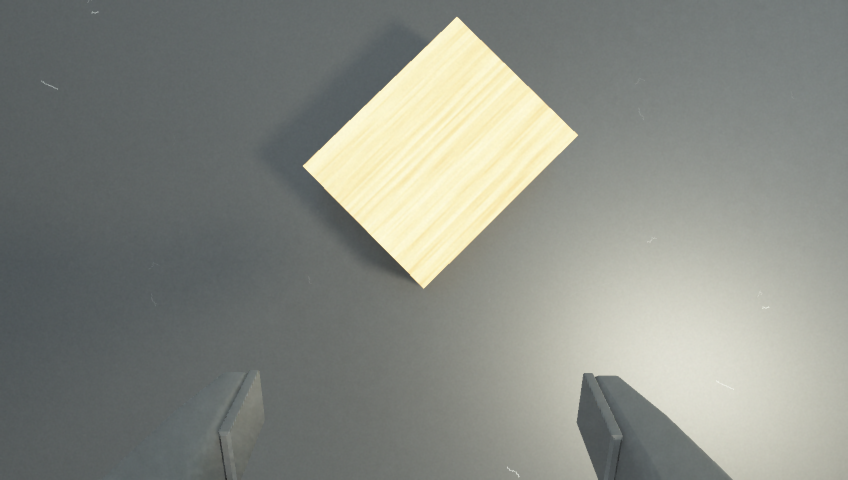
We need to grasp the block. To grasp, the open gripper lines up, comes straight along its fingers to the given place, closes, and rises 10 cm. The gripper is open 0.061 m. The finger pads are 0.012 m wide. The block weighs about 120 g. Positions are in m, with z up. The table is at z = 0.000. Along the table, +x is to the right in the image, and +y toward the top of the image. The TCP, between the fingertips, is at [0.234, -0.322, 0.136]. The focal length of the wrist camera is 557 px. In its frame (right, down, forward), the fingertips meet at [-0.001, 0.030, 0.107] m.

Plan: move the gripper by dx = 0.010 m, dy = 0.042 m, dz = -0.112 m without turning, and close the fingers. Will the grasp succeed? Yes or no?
No

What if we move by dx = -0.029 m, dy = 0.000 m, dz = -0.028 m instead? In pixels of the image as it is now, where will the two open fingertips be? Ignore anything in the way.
[175, 370] and [426, 372]

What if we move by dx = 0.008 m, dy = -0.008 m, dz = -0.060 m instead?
[346, 377] and [549, 379]

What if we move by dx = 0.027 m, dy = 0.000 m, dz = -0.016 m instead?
[404, 378] and [678, 381]

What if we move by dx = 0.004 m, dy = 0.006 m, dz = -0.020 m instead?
[305, 351] and [570, 353]

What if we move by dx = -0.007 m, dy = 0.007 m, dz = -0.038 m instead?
[279, 336] and [512, 339]

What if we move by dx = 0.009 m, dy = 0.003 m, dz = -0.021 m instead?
[326, 361] and [591, 363]
